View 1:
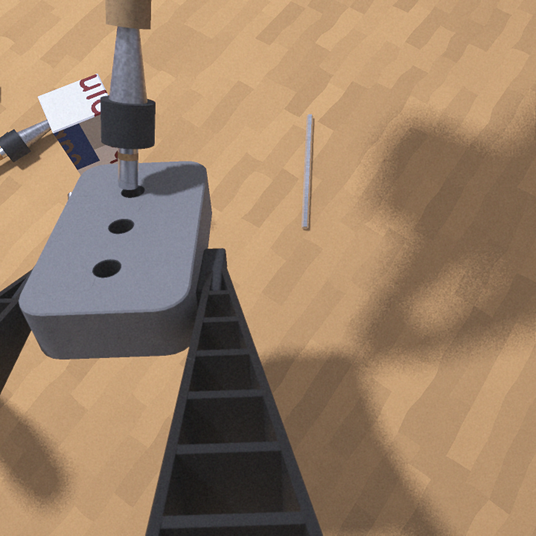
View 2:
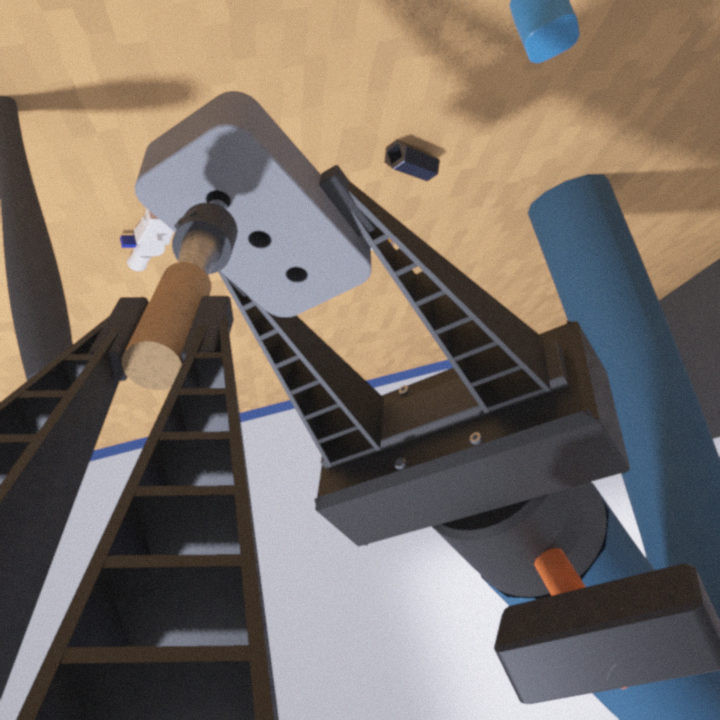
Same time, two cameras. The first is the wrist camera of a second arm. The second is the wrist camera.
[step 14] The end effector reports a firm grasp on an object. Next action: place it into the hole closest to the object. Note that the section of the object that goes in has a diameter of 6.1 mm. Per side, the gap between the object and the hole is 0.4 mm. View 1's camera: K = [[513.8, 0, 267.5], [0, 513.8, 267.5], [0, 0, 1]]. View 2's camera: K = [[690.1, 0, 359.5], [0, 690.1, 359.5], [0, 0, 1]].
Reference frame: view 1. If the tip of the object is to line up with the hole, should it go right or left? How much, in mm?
Right, 1.1 mm

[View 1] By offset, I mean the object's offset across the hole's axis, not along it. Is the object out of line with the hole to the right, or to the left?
left
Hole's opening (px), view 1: (132, 191)
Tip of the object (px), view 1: (128, 186)
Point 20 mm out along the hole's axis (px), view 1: (118, 133)
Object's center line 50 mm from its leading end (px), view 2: (183, 292)

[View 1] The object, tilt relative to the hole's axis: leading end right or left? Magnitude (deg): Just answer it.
Left, 13 degrees

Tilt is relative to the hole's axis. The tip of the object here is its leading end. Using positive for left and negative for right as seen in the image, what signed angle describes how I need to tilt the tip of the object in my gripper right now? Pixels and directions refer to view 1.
-13°

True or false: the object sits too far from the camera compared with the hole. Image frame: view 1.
False

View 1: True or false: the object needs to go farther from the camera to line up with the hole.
True

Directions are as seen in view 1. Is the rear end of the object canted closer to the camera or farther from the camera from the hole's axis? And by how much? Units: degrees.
Farther, 11 degrees

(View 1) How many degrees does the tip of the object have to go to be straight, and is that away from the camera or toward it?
11°, away from the camera
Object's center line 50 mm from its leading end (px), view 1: (128, 9)
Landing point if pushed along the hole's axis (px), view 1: (129, 193)
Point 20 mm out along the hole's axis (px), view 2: (209, 246)
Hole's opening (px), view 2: (218, 200)
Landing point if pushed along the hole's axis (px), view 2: (218, 204)
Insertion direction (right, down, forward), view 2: [-0.01, -0.79, 0.62]
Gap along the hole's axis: 2.5 mm
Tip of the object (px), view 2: (218, 209)
